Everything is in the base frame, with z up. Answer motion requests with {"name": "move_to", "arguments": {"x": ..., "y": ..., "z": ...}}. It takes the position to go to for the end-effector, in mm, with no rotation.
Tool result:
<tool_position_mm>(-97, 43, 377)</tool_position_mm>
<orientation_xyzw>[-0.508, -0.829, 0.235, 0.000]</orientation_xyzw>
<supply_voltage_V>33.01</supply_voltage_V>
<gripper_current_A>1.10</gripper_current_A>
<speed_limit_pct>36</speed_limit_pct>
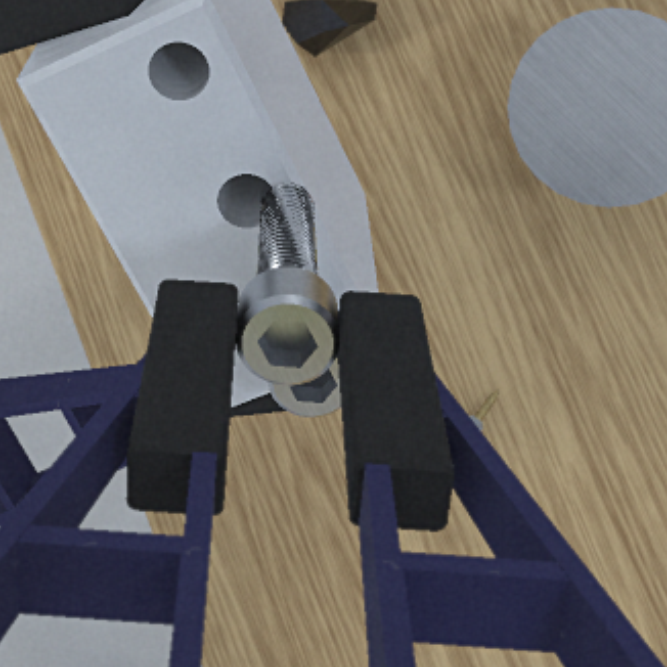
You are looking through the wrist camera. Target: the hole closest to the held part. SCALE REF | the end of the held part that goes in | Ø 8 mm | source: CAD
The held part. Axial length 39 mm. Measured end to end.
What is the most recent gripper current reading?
1.10 A

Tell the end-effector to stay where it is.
{"name": "move_to", "arguments": {"x": -97, "y": 43, "z": 377}}
